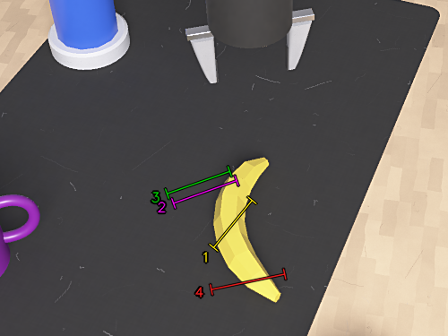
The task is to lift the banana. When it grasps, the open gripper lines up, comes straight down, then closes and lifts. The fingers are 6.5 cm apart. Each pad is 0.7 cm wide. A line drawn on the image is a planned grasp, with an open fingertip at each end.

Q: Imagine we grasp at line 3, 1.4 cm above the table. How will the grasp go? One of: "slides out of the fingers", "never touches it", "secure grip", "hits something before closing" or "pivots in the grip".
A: hits something before closing
